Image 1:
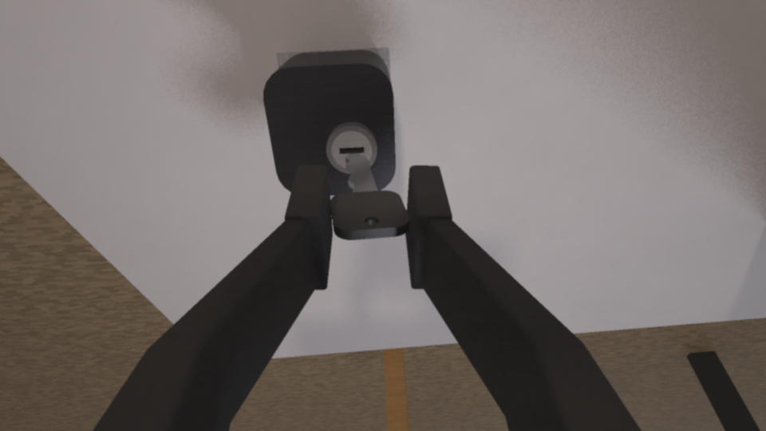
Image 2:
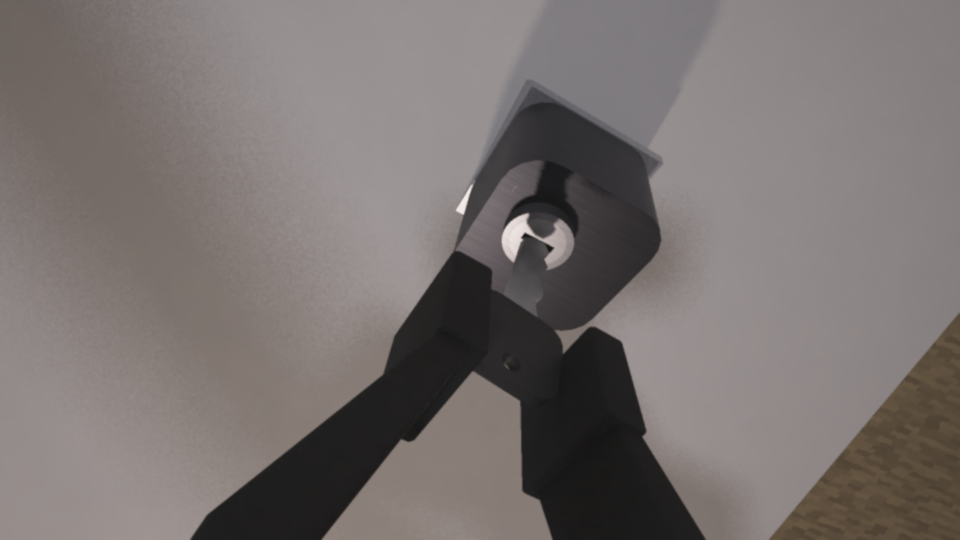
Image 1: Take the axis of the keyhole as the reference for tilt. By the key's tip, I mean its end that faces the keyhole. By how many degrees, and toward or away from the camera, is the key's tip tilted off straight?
3 degrees, toward the camera.
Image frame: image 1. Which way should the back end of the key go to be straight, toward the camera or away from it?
Toward the camera, by 3°.
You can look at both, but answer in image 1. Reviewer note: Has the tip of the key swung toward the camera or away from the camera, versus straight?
The tip has swung 3° toward the camera.
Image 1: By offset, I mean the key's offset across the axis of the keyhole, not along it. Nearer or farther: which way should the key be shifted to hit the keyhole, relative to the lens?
Nearer
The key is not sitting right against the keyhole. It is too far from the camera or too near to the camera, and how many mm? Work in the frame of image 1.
Too far from the camera, by 1.2 mm.
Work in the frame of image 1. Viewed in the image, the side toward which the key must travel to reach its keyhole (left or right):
Left
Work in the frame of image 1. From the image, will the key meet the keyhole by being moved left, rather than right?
Yes
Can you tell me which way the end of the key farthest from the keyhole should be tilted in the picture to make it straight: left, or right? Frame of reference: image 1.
Left
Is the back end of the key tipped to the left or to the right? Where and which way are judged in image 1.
right
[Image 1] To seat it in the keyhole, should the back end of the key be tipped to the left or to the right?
left
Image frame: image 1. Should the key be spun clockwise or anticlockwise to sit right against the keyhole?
anticlockwise
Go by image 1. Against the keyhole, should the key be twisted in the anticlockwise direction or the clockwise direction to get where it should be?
anticlockwise
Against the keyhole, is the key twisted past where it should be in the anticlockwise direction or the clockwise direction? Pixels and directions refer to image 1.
clockwise
